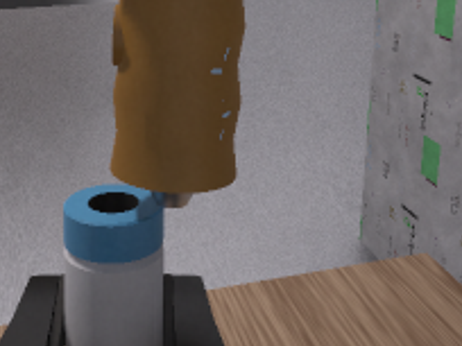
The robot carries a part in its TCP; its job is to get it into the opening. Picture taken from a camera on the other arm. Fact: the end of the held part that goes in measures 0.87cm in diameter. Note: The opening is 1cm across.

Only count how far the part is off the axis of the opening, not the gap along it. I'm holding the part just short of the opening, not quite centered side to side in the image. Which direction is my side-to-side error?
Rightward.

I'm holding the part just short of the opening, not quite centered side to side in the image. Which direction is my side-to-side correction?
Leftward.

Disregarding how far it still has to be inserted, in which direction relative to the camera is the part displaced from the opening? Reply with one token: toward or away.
toward

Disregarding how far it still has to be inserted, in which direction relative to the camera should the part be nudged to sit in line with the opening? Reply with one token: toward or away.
away

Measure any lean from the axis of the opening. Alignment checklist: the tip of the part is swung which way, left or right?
left

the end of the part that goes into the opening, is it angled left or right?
left
